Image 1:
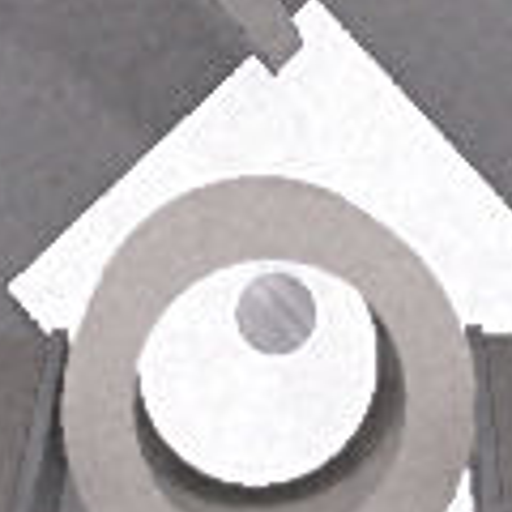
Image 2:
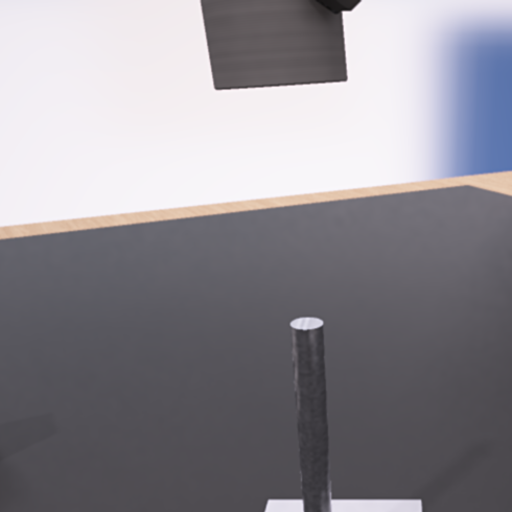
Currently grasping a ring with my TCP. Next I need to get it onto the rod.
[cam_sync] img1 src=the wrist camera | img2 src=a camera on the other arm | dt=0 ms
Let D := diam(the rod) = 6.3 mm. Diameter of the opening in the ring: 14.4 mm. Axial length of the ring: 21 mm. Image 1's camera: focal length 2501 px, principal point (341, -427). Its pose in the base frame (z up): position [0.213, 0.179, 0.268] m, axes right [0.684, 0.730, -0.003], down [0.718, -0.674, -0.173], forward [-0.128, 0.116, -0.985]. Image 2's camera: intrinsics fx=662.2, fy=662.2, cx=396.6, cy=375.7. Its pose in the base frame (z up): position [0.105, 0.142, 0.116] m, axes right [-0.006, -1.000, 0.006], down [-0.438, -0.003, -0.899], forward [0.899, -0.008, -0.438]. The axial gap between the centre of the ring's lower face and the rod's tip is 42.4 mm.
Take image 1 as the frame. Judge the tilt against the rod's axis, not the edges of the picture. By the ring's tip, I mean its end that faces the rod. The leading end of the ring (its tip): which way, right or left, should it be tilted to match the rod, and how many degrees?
Right, 4°
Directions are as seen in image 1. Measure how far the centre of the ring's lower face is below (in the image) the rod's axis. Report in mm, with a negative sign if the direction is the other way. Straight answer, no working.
-2.2
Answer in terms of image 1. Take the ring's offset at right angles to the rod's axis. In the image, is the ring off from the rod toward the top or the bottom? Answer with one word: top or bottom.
top
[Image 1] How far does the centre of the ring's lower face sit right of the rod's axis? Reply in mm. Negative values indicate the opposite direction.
+0.1
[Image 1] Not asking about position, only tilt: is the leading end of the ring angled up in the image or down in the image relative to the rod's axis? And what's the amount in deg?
Down, 1°
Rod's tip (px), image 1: (275, 313)
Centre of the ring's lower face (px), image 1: (258, 358)
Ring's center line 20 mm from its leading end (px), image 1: (269, 400)
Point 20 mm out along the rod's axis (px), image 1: (267, 348)
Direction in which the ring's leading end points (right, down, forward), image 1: [-0.06, 0.20, 0.98]
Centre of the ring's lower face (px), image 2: (282, 85)
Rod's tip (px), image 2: (306, 323)
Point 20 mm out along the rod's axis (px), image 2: (300, 220)
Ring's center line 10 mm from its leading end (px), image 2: (273, 17)
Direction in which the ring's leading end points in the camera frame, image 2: [0.06, 0.91, 0.41]
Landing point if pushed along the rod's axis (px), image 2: (297, 326)
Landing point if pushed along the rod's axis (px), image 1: (277, 283)
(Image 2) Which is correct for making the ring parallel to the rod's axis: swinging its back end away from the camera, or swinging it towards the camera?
Towards
